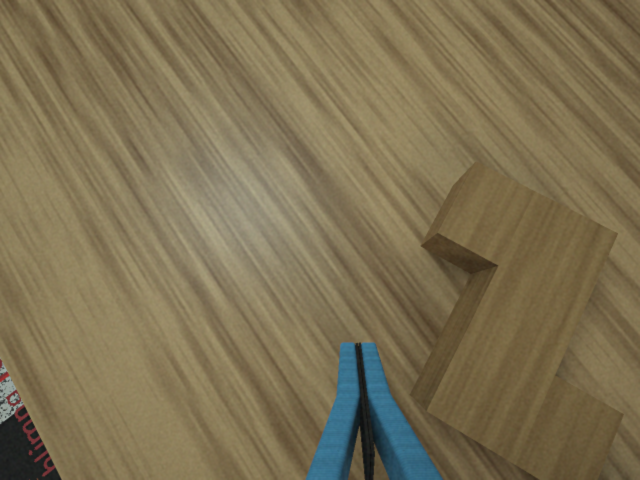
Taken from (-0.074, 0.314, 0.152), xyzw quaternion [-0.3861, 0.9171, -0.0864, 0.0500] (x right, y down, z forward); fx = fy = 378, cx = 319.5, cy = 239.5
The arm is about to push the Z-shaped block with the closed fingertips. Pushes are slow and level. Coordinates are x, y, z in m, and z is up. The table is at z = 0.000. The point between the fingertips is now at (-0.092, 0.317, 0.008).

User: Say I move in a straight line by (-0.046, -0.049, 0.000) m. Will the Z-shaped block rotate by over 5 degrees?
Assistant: Yes

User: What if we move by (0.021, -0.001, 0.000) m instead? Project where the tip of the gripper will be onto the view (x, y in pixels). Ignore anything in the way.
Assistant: (320, 314)

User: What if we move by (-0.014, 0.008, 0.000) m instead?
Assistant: (369, 404)

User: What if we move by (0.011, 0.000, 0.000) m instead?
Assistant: (336, 336)

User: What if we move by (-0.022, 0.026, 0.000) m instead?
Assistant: (350, 461)
